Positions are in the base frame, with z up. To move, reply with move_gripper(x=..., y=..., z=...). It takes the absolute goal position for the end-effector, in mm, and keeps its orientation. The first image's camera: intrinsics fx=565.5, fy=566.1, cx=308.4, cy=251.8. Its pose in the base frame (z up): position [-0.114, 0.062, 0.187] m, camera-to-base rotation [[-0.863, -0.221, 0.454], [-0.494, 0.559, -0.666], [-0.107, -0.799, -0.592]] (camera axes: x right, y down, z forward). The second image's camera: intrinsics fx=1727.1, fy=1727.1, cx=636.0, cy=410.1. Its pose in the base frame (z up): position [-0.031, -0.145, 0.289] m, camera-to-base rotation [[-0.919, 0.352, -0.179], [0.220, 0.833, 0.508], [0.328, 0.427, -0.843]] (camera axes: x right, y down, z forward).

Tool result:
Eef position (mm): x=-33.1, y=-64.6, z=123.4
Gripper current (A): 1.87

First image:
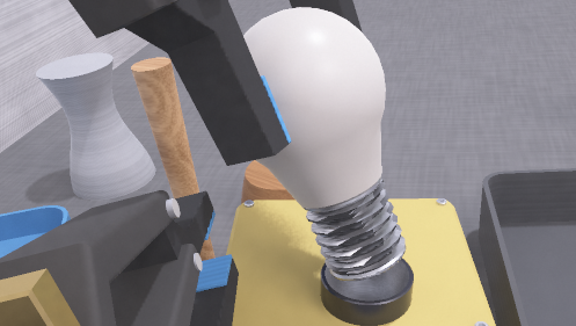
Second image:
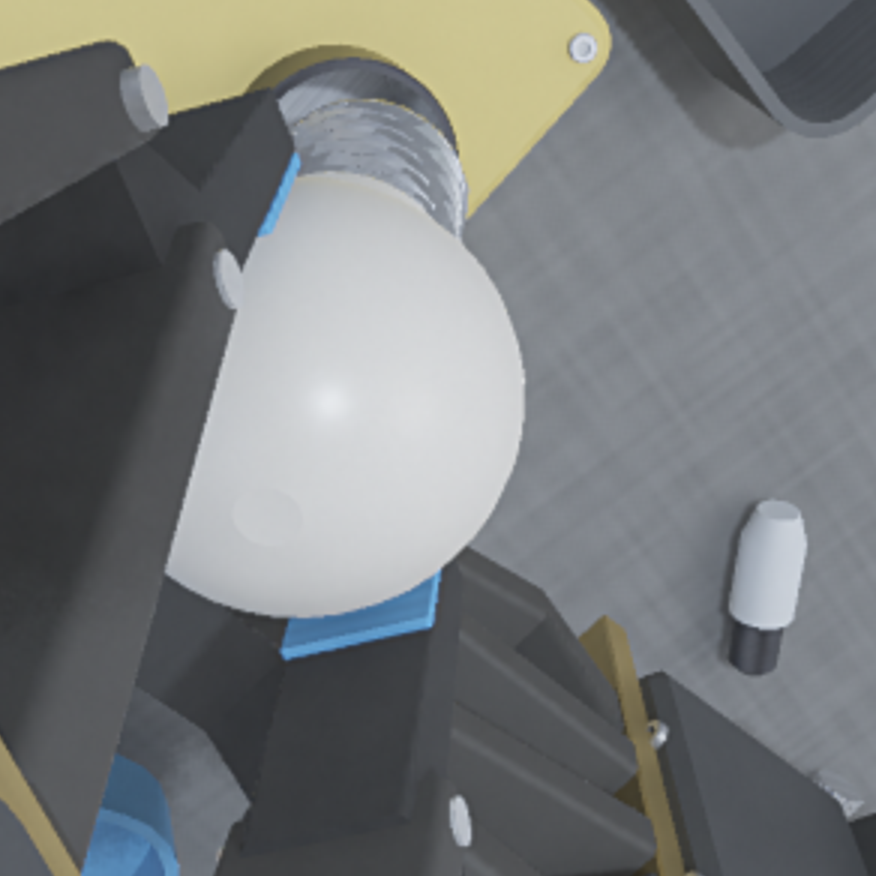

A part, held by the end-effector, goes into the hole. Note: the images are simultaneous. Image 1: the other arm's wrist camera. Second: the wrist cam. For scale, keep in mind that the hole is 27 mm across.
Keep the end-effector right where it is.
move_gripper(x=-33.1, y=-64.6, z=123.4)
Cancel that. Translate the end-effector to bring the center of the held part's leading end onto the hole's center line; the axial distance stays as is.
move_gripper(x=-32.5, y=-65.5, z=123.4)
